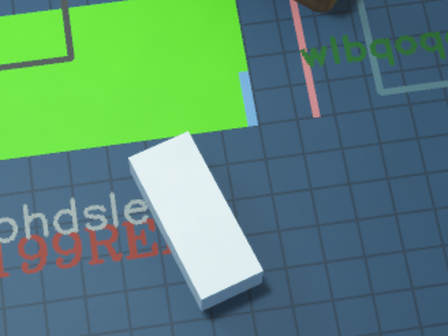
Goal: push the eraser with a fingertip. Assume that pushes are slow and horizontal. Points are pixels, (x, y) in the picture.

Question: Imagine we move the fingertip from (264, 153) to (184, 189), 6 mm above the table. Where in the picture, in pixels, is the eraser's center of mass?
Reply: (194, 220)

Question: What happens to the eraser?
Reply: It slides, and turns counterclockwise by about 30° (seen from above).
